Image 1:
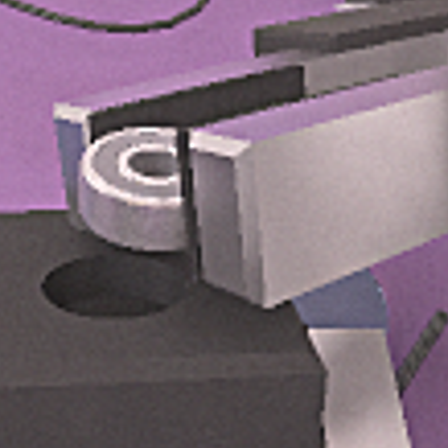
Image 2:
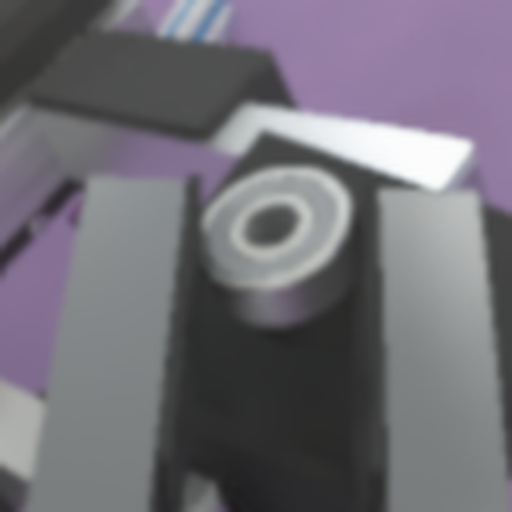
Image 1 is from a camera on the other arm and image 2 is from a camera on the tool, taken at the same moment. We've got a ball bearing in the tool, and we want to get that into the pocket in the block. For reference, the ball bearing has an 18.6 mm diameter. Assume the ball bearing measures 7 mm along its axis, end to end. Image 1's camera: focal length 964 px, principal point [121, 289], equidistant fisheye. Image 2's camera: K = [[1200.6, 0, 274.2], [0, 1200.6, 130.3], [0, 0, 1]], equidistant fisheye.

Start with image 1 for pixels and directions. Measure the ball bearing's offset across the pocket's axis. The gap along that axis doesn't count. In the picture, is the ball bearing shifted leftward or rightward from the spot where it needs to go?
It's shifted rightward.
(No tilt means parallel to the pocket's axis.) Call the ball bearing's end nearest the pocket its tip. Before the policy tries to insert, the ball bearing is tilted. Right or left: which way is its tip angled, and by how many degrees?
Left, 3 degrees
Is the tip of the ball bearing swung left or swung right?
It's swung left.
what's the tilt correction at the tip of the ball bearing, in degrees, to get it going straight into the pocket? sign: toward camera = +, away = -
+12°
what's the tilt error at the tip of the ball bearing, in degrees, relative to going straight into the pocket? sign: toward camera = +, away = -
-12°
